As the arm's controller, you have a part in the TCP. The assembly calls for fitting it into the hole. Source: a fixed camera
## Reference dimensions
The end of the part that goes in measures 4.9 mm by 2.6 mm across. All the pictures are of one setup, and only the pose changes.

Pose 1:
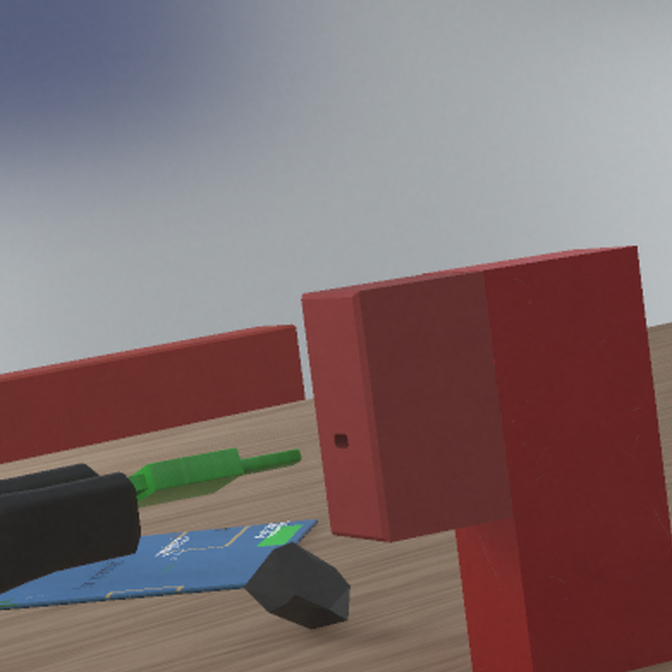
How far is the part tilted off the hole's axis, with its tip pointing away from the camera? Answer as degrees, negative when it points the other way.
0
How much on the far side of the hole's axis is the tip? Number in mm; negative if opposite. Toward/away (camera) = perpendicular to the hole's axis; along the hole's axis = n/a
-0.3
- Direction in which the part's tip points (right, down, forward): [0.91, -0.15, 0.40]

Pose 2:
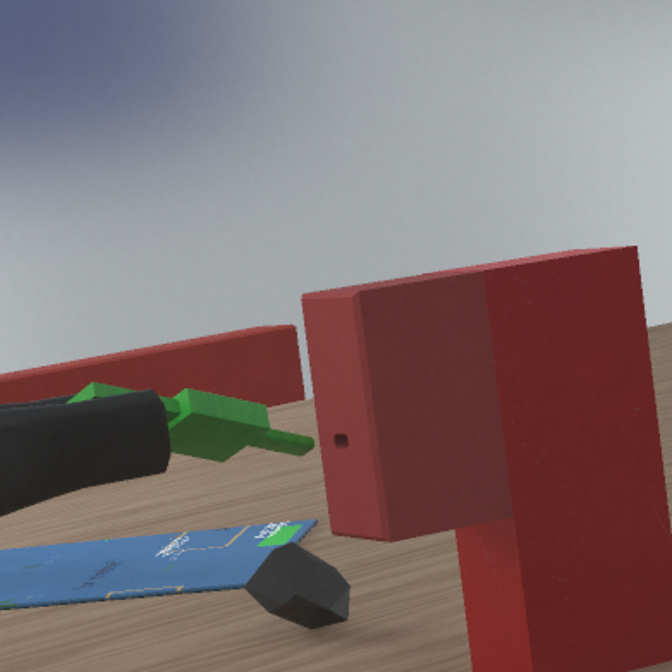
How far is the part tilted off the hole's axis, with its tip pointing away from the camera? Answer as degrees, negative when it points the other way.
12
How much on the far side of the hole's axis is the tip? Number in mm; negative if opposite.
-3.4
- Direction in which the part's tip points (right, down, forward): [0.82, 0.17, 0.55]

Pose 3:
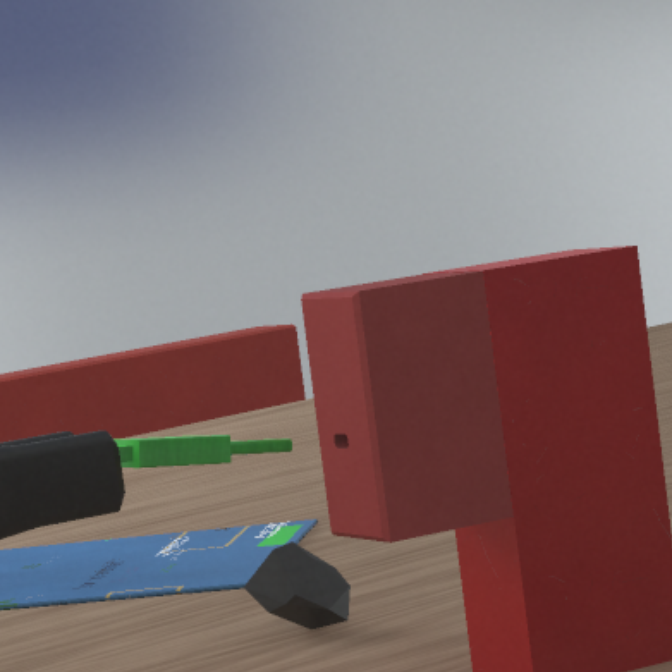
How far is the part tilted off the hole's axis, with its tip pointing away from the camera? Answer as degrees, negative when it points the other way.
-2
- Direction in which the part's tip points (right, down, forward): [0.93, -0.04, 0.36]

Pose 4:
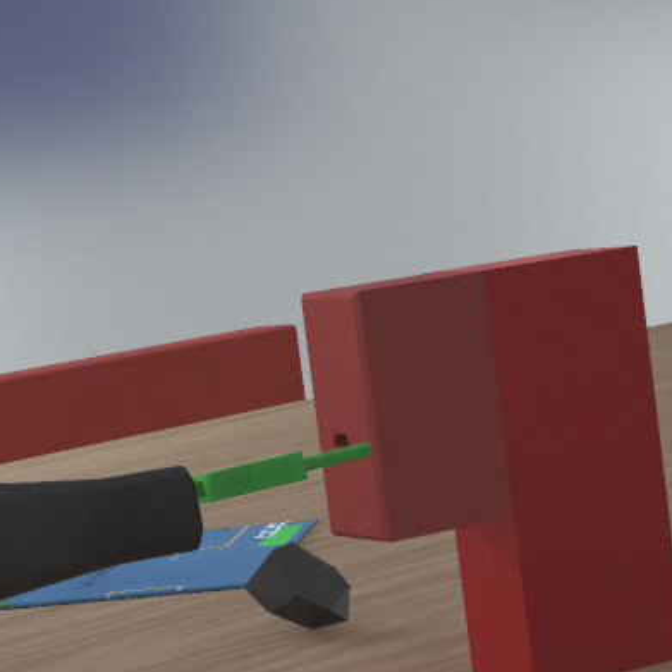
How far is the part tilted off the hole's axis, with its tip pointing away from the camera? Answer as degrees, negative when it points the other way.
-7
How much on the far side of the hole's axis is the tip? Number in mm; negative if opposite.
-23.3
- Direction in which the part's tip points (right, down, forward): [0.93, -0.20, 0.29]

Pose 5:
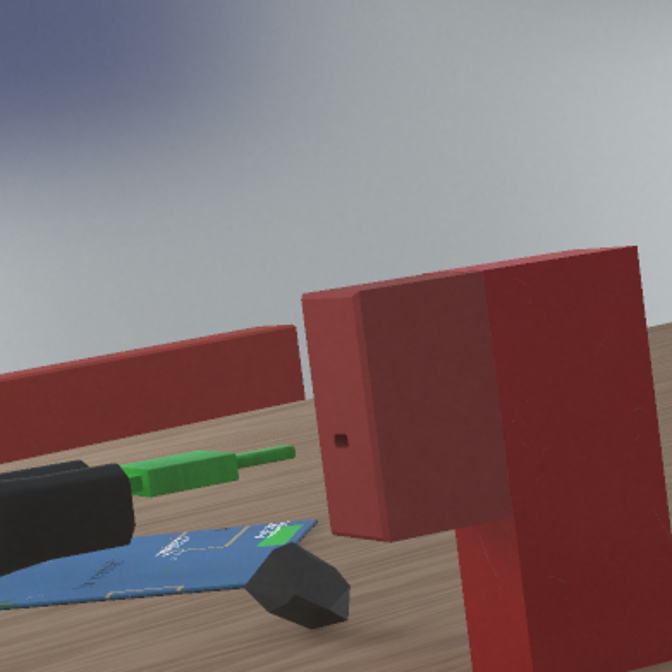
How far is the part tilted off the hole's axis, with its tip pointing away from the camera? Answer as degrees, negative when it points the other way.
0
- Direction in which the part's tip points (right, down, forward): [0.90, -0.15, 0.40]

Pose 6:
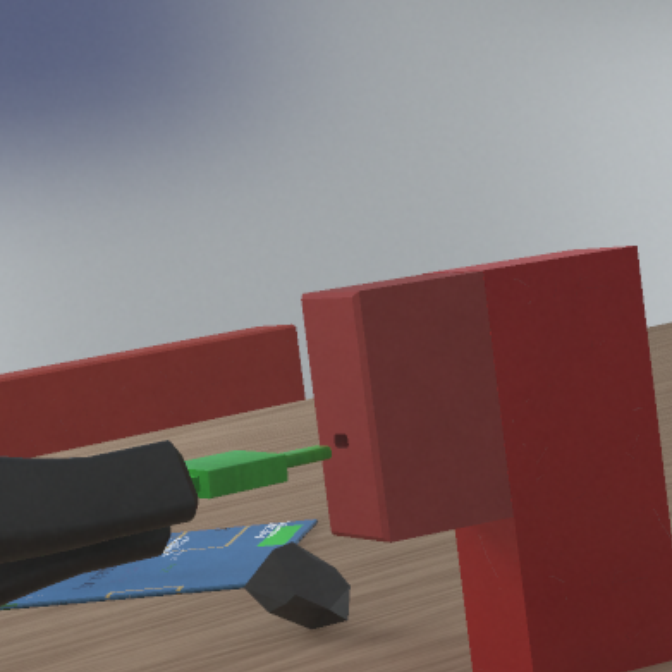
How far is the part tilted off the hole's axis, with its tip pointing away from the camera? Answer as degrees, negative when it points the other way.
11
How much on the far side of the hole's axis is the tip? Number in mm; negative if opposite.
-3.1
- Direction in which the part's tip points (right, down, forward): [0.82, -0.15, 0.56]

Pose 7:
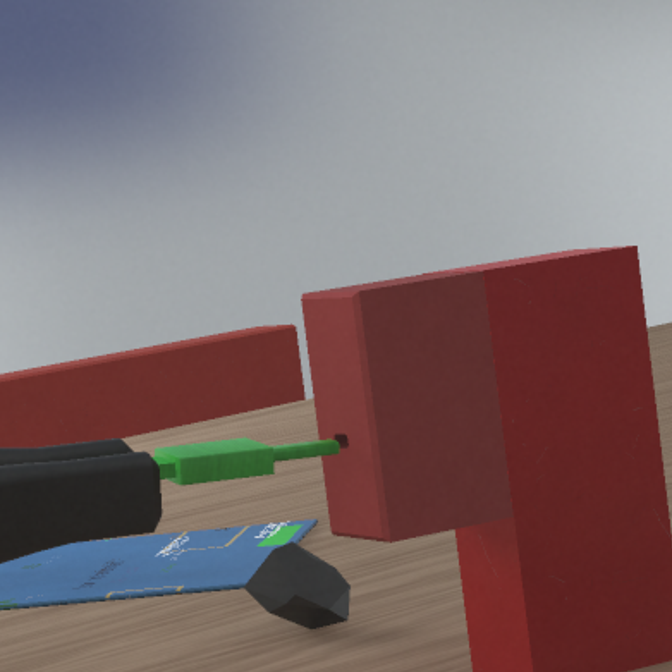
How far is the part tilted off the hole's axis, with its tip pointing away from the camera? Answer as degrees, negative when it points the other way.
-8
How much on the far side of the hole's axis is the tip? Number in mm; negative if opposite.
-0.9
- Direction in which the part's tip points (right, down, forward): [0.96, -0.10, 0.27]

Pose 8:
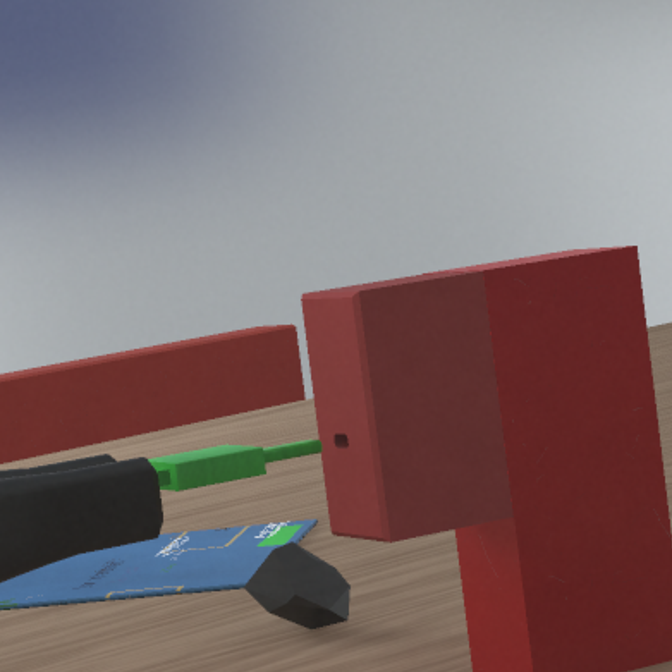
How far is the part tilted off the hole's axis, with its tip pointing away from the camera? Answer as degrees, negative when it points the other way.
0
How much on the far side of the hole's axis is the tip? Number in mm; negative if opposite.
0.0
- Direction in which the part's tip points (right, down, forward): [0.91, -0.15, 0.40]
